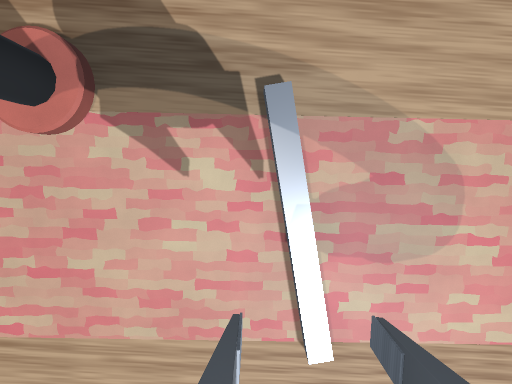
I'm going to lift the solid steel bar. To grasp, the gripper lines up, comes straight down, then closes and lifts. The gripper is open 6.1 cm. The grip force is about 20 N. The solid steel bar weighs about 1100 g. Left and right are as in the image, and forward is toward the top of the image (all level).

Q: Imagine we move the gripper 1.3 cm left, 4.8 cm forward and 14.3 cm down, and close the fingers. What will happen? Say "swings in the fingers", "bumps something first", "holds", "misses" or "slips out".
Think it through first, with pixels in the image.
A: Open fingertips: [233, 195] and [299, 196]
Their height above the table: 0.7 cm
Way in: a finger hits the solid steel bar at [303, 190].
Answer: bumps something first
